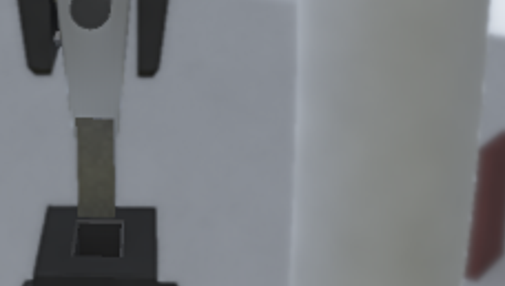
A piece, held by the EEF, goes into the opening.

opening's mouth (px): [98, 237]
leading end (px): [97, 204]
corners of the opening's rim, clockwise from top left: [78, 220], [121, 221], [119, 255], [73, 254]
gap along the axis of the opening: 5.2 mm
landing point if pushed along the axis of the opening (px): [98, 237]

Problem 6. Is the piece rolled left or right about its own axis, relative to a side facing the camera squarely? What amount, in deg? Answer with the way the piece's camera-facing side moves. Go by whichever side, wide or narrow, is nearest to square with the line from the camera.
3 degrees left

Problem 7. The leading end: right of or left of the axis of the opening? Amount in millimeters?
0.0 mm
